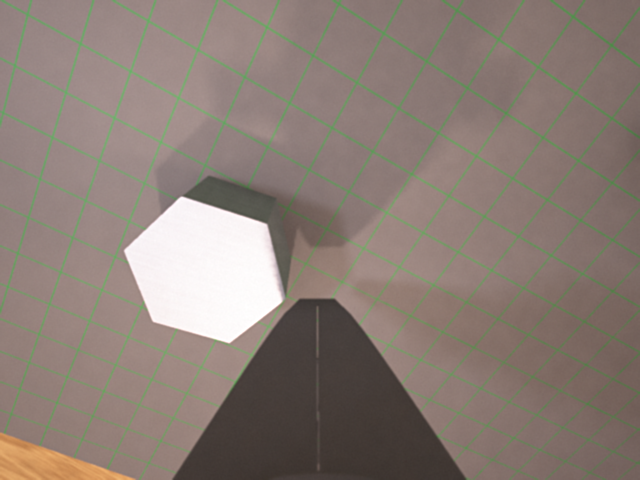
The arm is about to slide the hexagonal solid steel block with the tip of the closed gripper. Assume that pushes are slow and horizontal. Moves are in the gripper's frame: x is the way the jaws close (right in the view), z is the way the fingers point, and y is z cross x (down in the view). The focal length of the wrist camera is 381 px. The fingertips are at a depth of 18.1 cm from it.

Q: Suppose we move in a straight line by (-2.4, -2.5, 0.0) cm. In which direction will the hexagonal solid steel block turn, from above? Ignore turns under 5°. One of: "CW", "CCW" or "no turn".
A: CCW

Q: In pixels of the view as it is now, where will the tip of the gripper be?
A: (263, 255)

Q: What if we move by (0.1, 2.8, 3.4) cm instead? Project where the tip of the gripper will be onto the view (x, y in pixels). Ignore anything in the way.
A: (318, 316)

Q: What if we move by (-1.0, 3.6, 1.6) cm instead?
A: (298, 347)

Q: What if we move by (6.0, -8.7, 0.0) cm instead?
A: (467, 110)

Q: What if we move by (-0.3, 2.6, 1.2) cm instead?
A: (312, 335)

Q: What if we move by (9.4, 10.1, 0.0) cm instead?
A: (481, 455)

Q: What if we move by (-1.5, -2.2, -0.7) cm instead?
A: (282, 269)
